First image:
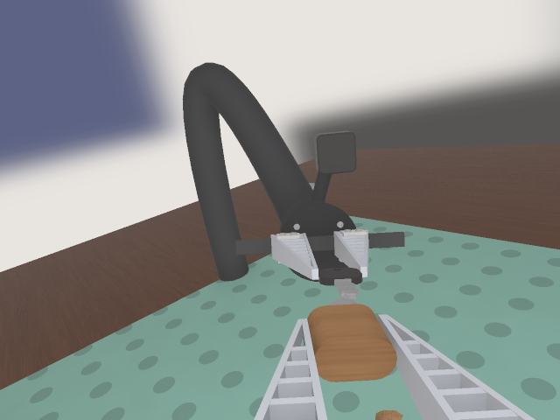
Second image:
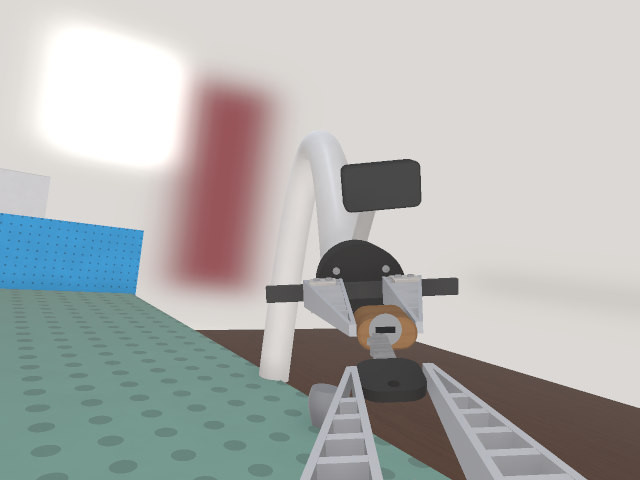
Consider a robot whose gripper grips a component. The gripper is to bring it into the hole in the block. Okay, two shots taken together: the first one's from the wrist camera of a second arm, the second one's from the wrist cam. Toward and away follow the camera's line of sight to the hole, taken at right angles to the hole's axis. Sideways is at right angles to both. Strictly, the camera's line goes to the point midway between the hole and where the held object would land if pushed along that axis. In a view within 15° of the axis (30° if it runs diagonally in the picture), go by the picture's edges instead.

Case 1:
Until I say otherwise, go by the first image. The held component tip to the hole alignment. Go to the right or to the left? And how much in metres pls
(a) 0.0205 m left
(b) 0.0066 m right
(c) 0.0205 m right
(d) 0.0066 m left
d
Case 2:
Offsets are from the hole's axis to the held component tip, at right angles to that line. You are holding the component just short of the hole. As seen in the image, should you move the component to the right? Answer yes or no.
No
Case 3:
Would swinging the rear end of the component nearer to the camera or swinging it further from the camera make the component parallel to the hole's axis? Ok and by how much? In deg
nearer, 6°
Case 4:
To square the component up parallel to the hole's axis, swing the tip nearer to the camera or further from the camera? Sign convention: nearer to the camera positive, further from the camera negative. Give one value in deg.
-6
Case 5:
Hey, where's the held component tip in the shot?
[352, 296]
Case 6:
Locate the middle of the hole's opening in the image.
[343, 315]
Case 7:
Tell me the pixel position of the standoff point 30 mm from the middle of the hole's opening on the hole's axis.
[331, 285]
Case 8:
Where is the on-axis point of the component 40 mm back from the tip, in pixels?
[337, 273]
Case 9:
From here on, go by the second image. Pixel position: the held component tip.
[375, 336]
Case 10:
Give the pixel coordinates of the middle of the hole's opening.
[385, 329]
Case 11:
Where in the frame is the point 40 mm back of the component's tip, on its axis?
[392, 386]
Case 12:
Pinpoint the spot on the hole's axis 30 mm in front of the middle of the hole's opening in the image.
[398, 352]
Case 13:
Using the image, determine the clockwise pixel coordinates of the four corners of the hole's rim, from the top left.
[375, 327], [395, 326], [395, 332], [375, 333]
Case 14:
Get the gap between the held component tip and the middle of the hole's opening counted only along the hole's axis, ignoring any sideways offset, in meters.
0.0138 m
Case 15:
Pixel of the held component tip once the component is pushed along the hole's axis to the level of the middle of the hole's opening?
[370, 327]
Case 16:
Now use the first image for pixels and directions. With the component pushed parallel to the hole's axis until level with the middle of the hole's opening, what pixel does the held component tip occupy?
[359, 310]
